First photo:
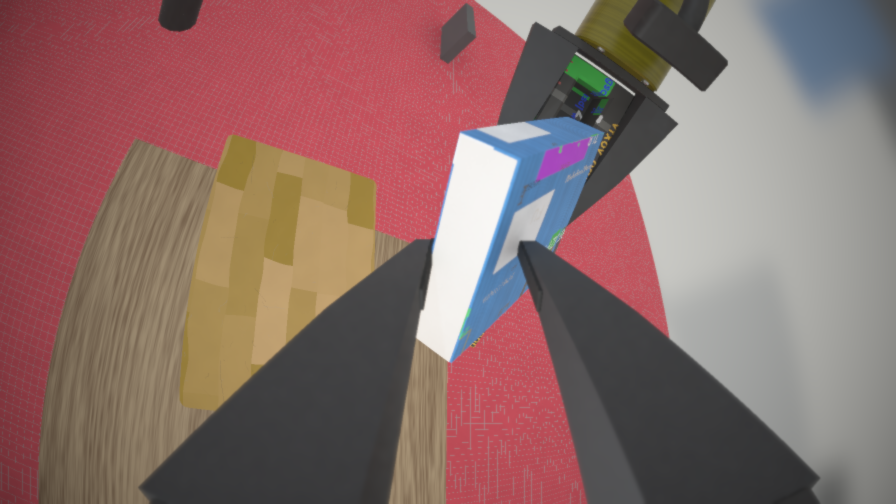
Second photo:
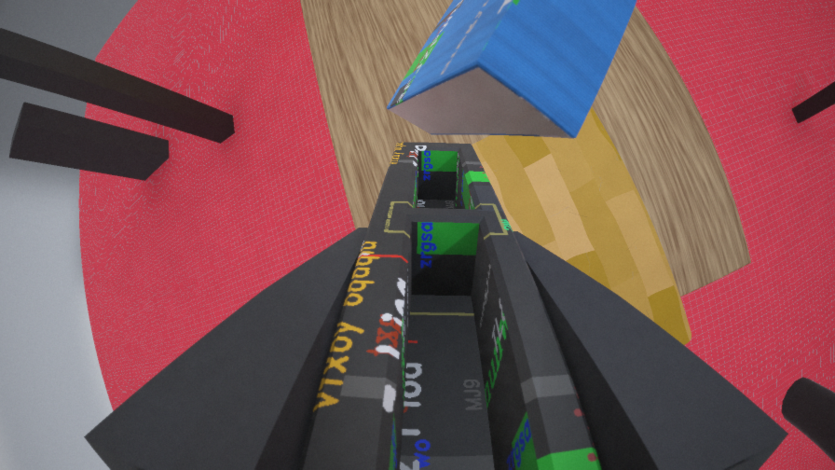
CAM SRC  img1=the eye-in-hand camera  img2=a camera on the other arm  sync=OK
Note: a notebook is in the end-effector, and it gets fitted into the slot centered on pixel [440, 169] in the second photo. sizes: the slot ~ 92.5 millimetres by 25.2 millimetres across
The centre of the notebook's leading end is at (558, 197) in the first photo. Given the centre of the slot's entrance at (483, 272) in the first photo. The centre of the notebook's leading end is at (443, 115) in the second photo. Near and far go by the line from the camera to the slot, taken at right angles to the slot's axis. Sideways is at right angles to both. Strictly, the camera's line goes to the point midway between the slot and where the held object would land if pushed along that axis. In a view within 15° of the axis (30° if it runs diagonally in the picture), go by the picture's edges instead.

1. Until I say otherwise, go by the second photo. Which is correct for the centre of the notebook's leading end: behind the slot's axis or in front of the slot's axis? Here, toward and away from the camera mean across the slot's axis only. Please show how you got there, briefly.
The second photo: leading end at (443, 115), slot at (440, 169)
The first photo: leading end at (558, 197), slot at (483, 272)
Let g be the gap along the axis, d the offset away from the second photo's camera, and s the offset to the right in the second photo
s ≈ 0.4 mm
In the second photo it looks 15.1 mm out along the axis: 0.95 g + 0.31 d = 15.1
In the first photo it looks 47.5 mm across the axis (right is positive): -0.63 d - 0.77 s = 47.5
Solving: g = 40.7 mm, d = -75.9 mm
=> in front
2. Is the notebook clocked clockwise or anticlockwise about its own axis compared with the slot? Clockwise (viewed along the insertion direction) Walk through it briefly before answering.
Across its leading end, its midline runs from (410, 95) to (474, 135)
Matched to the slot, that would run from (409, 96) to (477, 135)
So it's rolled about 12° anticlockwise
=> anticlockwise
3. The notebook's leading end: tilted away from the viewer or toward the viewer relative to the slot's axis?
toward
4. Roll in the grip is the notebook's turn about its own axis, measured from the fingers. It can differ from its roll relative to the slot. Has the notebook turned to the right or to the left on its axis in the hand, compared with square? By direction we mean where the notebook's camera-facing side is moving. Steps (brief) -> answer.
Across its leading end, its midline runs from (410, 95) to (474, 135)
Square in the fingers, that would run from (414, 94) to (470, 134)
So it's rolled about 15° to the left
=> left
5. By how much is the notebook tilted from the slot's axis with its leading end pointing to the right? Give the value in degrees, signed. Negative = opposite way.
-27
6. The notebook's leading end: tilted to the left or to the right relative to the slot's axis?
left
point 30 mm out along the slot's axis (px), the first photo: (485, 291)
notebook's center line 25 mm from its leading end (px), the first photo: (541, 208)
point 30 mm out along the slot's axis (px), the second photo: (442, 112)
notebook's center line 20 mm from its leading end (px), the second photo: (477, 57)
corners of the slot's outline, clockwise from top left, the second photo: (418, 147), (457, 148), (476, 207), (412, 205)
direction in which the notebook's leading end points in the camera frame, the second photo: [-0.48, 0.86, 0.13]
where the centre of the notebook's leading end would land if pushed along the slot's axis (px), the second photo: (438, 243)
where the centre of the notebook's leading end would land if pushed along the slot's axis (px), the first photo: (544, 183)
